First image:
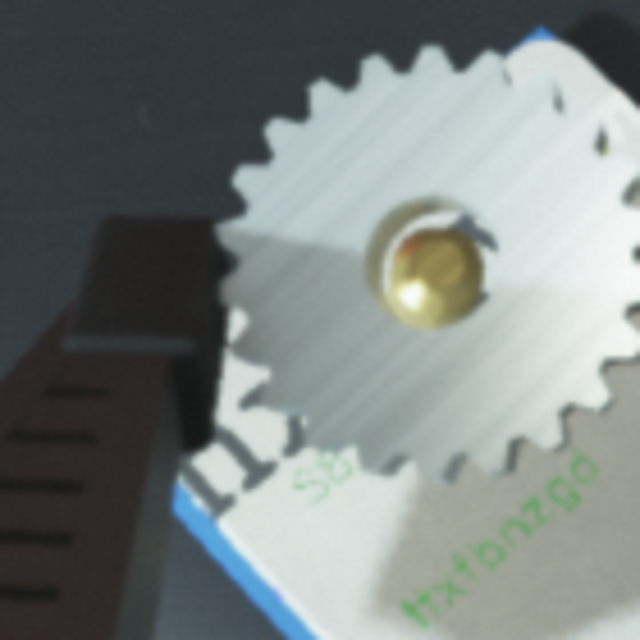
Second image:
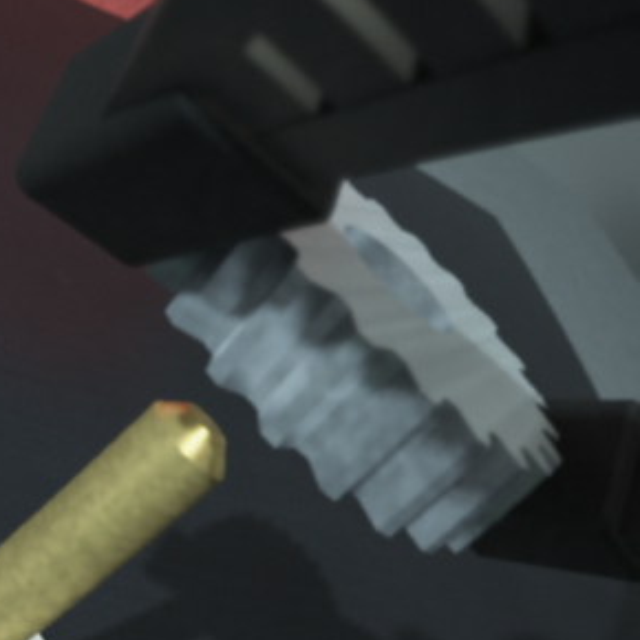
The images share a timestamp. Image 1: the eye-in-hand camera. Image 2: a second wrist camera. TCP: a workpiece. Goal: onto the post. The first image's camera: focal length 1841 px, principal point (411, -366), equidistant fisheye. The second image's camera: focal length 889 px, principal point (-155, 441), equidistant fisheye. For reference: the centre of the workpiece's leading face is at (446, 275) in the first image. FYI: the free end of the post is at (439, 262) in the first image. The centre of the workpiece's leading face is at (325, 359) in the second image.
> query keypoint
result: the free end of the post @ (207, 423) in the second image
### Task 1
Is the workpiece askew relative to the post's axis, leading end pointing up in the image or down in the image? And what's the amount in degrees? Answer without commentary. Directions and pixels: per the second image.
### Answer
3 degrees down
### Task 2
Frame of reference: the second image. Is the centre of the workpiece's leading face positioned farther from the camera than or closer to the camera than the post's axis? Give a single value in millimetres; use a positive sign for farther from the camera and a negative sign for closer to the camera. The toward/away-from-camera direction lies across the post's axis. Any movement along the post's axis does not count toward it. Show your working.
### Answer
The second image: leading end at (325, 359), post at (207, 423)
The first image: leading end at (446, 275), post at (439, 262)
Let g be the gap along the axis, d the offset away from the second image's camera, and s the offset downward in the second image
s ≈ 2.4 mm
In the second image it looks 8.9 mm out along the axis: 0.98 g + 0.21 d = 8.9
In the first image it looks -0.8 mm out along the axis: 0.31 g + 0.86 d - 0.41 s = -0.8
Solving: g = 9.8 mm, d = -3.3 mm
Answer: -3.3
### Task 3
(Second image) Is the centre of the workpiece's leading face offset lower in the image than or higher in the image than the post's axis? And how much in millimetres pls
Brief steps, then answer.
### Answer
Leading end at (325, 359), post at (207, 423)
Gap along the axis ≈ 9.8 mm
Pushed straight on, it lands at (221, 456)
Its miss has a component of 33.6 px down in the image
Scale that way ≈ 14.02 px/mm
Offset = 33.6 / 14.02 = 2.4 mm
Answer: 2.4 mm lower
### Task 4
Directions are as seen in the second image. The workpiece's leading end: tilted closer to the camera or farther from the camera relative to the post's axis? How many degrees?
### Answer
15 degrees farther
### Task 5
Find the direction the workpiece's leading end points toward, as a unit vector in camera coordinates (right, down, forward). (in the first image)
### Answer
[0.16, 0.45, 0.88]
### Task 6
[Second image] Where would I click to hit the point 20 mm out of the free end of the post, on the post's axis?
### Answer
(403, 230)
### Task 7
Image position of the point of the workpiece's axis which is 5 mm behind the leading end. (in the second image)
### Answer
(373, 306)
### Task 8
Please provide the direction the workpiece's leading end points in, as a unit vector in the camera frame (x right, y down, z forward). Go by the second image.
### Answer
[-0.38, 0.63, 0.68]
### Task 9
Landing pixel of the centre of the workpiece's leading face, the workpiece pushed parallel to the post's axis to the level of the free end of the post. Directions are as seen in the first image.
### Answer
(439, 312)
